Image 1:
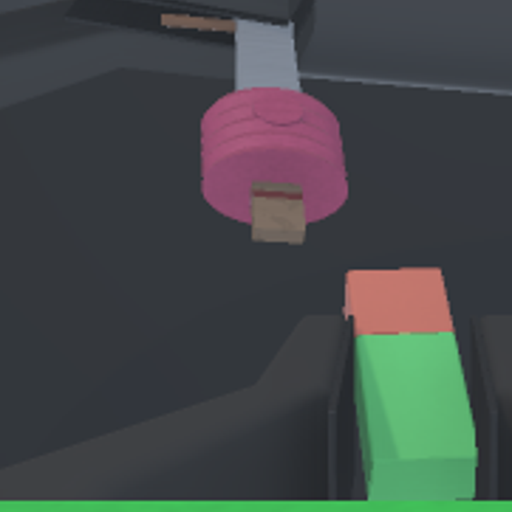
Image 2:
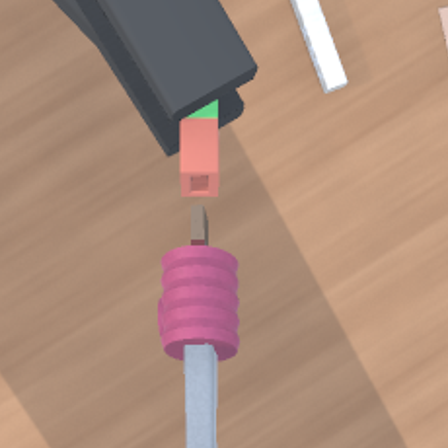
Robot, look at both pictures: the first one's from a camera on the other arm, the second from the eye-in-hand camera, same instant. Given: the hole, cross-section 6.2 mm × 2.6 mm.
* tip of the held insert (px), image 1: [279, 235]
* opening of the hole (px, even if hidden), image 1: [392, 291]
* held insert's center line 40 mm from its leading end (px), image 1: [263, 31]
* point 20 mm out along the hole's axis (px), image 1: [371, 169]
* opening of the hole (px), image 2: [199, 184]
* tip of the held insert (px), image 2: [199, 211]
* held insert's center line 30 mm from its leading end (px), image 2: [201, 421]
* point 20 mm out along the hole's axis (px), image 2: [200, 308]
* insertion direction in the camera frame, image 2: [-0.01, -0.98, 0.21]
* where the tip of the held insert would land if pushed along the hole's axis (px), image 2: [199, 154]
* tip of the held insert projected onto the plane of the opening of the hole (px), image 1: [283, 294]
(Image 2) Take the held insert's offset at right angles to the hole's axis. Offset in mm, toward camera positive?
10.9 mm
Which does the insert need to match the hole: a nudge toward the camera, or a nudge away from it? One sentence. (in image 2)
It needs a nudge away from the camera.
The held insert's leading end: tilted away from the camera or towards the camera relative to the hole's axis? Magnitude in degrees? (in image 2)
0 degrees
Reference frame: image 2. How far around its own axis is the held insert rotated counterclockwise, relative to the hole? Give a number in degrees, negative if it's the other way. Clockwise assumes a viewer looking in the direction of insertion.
6
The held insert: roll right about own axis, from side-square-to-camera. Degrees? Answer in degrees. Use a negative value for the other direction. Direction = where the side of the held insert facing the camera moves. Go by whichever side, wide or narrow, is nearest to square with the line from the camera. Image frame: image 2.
-6
